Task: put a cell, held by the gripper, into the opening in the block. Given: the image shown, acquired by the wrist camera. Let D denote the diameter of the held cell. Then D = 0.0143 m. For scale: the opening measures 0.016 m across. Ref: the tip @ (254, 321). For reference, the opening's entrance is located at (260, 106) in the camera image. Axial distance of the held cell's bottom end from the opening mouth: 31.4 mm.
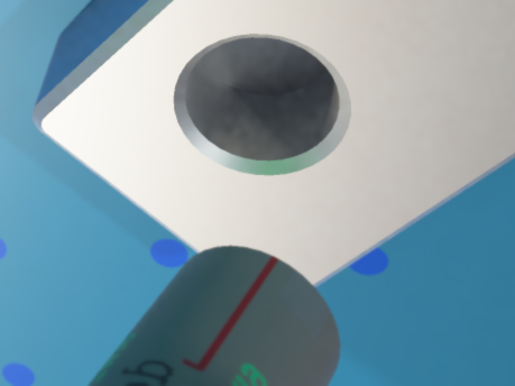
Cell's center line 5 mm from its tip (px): (232, 356)
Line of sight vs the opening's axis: 36°
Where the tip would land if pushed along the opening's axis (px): (266, 99)
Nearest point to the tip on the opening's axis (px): (246, 329)
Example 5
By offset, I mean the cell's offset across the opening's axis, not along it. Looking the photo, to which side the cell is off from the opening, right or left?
Right
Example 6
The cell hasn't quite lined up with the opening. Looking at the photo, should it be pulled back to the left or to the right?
It should be pulled back to the left.
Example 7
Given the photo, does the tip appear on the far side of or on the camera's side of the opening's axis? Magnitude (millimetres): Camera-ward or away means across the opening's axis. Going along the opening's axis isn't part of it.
Camera's side, 1.0 mm
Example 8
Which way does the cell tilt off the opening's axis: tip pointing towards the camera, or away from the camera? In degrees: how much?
Away, 9°
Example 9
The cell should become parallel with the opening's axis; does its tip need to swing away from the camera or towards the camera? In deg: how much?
Towards, 9°
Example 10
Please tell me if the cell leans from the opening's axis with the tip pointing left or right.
Right
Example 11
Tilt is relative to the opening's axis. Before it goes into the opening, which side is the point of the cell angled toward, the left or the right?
It's angled toward the right.
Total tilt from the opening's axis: 20°
